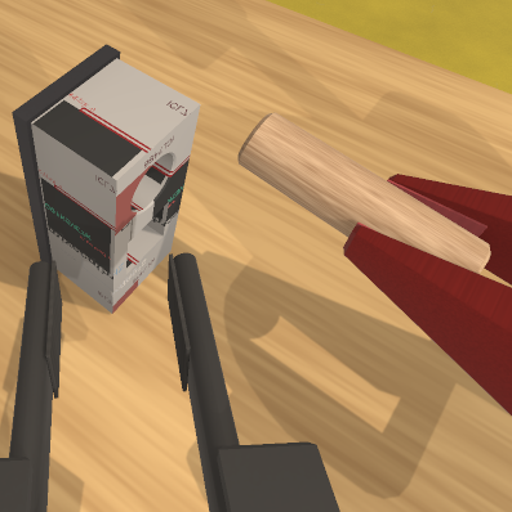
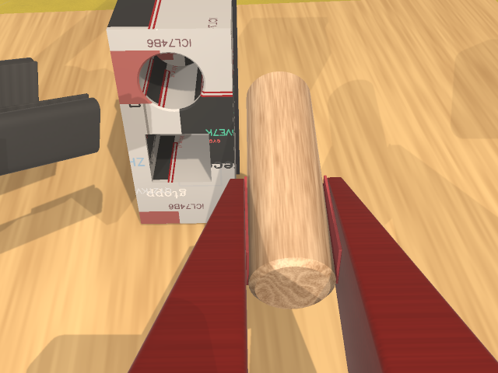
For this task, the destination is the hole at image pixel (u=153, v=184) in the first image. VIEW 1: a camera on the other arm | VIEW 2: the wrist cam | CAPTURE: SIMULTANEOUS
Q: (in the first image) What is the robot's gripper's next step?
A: Swing the held rod's rear end 3 degrees toward the top of the picture and 4 degrees nearer to the camera, pivoting on its tip. Move the held rod 25.9 mm toward the bottom of the picture and 17.3 mm nearer to the camera. Then guide it straight in.
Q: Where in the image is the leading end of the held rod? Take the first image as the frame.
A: (253, 136)
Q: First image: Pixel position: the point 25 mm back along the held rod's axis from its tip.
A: (330, 185)
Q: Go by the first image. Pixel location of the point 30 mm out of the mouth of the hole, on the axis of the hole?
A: (247, 245)
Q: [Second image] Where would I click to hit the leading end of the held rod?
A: (278, 95)
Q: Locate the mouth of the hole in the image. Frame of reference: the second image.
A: (171, 83)
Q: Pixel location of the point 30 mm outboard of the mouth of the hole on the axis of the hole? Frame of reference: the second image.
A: (161, 143)
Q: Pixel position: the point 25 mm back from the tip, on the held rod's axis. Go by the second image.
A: (282, 157)
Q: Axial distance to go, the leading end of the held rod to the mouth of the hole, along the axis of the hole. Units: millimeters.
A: 12.2 mm
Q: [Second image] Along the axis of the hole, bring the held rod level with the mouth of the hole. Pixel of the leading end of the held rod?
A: (275, 73)
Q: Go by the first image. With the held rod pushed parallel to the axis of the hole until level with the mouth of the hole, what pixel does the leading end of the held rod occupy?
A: (218, 116)
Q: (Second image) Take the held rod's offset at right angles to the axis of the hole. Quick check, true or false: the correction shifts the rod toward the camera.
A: False
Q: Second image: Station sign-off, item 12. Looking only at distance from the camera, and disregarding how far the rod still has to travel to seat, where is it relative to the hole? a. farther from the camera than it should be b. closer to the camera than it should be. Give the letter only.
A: b
